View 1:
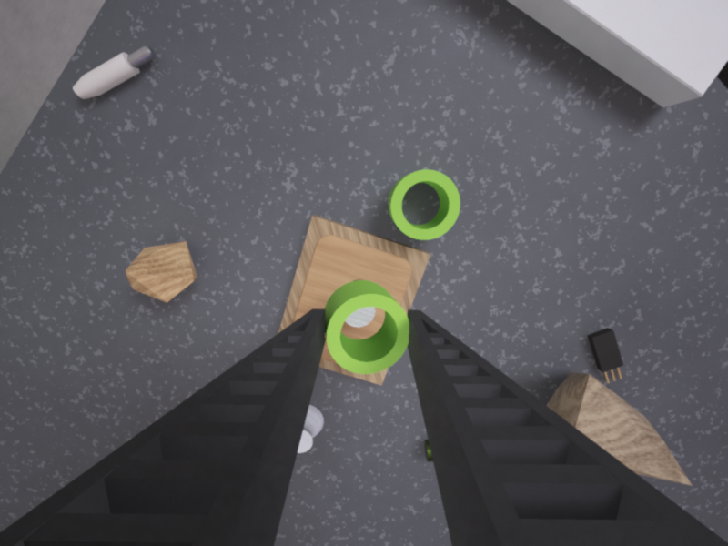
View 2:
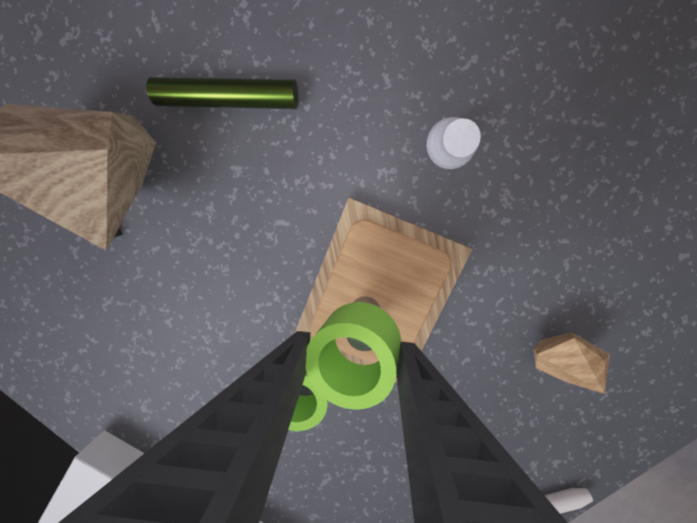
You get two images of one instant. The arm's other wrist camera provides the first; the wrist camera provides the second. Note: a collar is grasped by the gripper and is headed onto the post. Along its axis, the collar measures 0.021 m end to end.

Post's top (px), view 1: (358, 310)
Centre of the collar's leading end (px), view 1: (360, 315)
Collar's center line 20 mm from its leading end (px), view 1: (368, 334)
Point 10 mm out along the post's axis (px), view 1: (357, 319)
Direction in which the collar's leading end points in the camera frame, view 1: [-0.17, -0.20, 0.96]
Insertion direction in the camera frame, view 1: [0.00, -0.22, 0.98]
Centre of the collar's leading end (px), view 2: (361, 339)
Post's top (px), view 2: (364, 334)
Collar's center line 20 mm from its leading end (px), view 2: (349, 366)
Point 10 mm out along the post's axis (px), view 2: (364, 346)
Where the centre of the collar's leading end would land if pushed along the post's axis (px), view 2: (361, 333)
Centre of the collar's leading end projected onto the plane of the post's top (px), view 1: (360, 311)
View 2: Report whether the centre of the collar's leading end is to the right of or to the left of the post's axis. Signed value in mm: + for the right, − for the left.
-1.0
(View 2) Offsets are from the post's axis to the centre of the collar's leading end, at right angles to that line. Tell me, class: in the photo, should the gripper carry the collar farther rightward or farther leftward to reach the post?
It should carry it farther rightward.
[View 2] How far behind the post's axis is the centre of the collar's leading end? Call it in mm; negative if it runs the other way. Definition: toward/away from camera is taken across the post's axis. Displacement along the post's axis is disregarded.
-0.3
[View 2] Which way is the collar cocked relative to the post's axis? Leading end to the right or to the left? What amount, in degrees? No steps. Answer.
Right, 10°
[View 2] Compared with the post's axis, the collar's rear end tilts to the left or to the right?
Left
